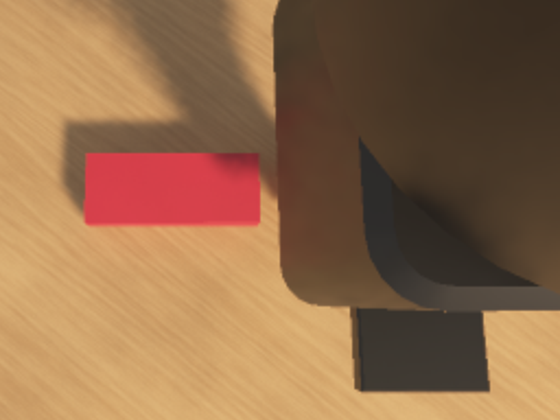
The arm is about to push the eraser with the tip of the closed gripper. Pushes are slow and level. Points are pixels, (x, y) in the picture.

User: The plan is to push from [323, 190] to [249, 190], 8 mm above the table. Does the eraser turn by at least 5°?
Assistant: No.
